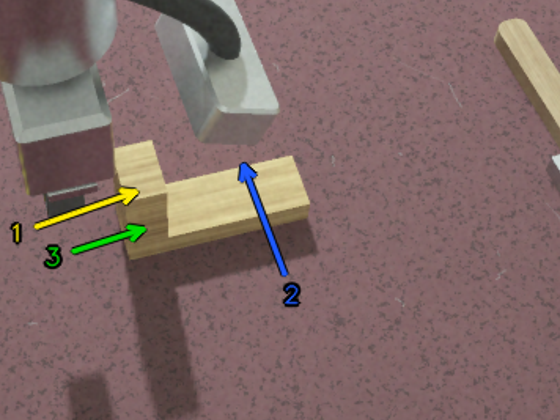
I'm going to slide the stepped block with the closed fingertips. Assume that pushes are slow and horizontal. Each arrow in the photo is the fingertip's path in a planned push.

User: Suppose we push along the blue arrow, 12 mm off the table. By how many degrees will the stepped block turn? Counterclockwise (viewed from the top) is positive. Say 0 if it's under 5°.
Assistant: 43
